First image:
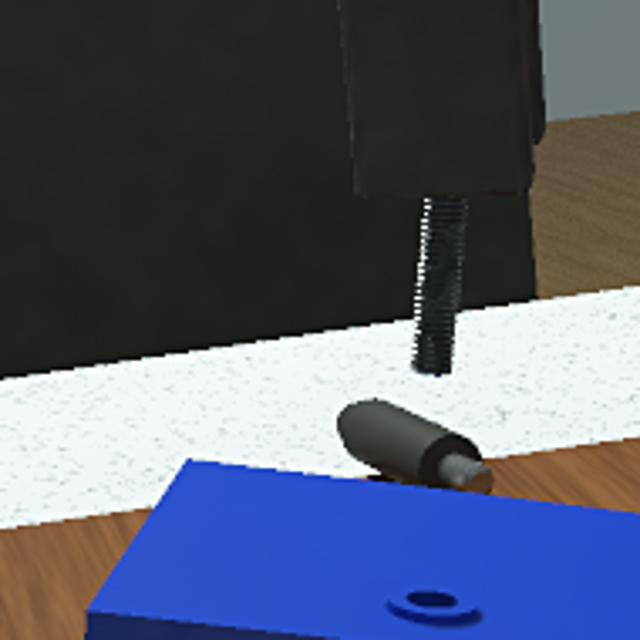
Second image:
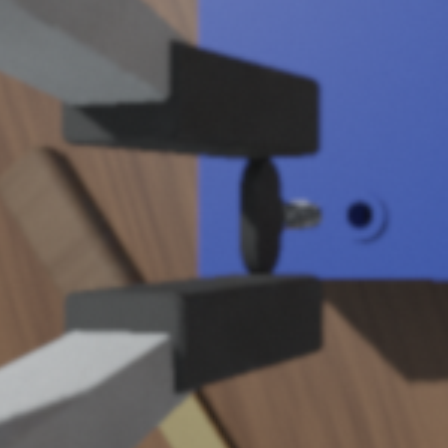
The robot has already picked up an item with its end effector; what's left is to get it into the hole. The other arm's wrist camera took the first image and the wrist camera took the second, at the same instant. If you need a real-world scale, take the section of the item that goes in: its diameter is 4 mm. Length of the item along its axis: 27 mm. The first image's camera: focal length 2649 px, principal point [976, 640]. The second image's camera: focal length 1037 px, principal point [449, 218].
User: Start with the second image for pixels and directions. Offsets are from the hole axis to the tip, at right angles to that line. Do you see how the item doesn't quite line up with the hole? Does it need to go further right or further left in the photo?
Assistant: It needs to go further right.
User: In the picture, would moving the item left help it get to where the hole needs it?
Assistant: No
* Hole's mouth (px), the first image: [432, 599]
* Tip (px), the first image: [430, 371]
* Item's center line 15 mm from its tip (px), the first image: [445, 209]
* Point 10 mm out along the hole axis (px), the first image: [442, 498]
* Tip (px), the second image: [310, 215]
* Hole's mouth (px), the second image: [359, 215]
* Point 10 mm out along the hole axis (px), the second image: [344, 215]
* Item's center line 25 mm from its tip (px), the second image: [254, 216]
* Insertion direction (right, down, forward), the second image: [0.15, -0.01, 0.99]
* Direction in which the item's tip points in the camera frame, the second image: [0.15, -0.01, 0.99]
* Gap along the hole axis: 22.0 mm
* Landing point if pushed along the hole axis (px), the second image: [347, 215]
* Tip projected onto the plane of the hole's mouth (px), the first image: [409, 597]
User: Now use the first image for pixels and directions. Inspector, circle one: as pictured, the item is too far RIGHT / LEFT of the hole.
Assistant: Left
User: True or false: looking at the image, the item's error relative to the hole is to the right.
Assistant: False
